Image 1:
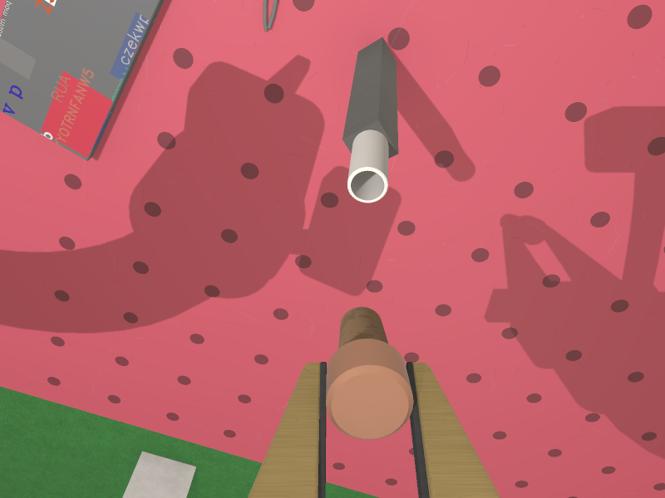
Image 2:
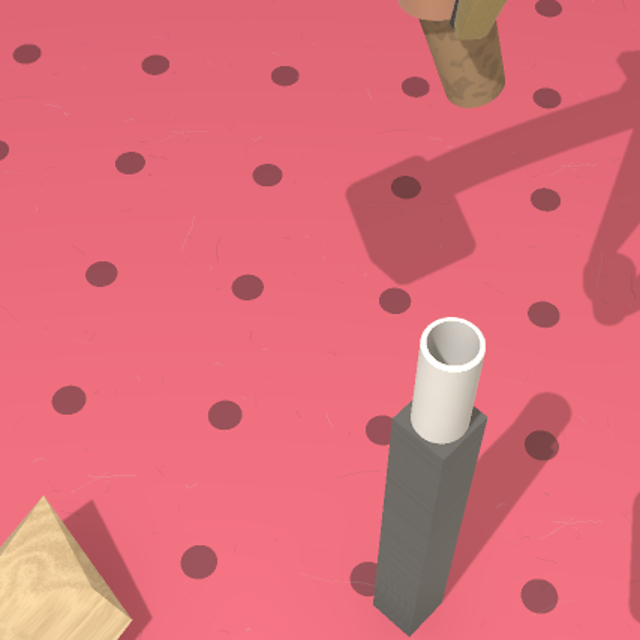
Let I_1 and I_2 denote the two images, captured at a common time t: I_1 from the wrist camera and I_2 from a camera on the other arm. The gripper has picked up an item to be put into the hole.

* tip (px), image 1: (361, 325)
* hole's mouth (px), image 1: (367, 185)
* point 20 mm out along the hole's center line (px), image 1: (365, 216)
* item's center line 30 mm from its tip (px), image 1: (369, 403)
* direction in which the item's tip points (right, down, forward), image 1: [0.00, -0.32, 0.95]
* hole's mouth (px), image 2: (453, 343)
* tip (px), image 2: (475, 85)
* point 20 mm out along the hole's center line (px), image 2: (463, 287)
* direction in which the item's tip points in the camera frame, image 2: [0.28, 0.50, 0.82]
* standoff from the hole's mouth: 74 mm
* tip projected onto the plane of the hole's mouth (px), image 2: (435, 342)
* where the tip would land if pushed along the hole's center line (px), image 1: (370, 176)
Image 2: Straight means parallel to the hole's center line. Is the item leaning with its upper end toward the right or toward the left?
Its upper end is leaning toward the left.
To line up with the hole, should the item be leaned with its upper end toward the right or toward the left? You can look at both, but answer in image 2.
Its upper end should be leaned toward the right.
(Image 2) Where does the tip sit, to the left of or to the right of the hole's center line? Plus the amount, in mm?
left, 4 mm
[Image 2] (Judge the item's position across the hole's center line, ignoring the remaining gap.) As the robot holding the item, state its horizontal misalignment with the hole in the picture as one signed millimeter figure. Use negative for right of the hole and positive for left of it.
+4 mm
